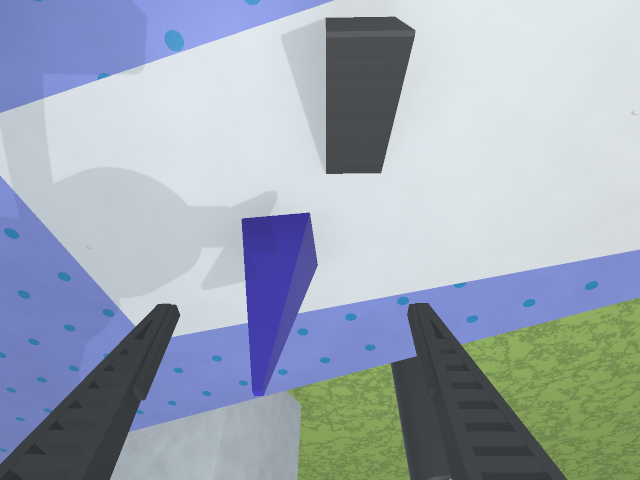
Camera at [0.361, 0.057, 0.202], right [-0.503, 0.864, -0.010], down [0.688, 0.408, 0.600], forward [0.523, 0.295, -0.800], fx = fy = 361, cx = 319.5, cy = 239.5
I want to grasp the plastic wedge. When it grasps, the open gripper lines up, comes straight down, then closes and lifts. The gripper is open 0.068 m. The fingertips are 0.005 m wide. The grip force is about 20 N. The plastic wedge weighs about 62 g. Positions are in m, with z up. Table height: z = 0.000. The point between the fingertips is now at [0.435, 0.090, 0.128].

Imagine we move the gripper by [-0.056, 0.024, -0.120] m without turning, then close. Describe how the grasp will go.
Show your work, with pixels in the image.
Open fingertips: [335, 81] and [471, 80]
Their height above the table: 0.009 m
Way in: a finger hits the plastic wedge at [332, 91].
Answer: A finger hits the plastic wedge on the way in.

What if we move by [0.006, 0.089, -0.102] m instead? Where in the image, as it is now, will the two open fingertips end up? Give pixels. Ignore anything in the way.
[374, 239] and [487, 239]

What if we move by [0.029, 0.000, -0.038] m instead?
[187, 282] and [347, 281]
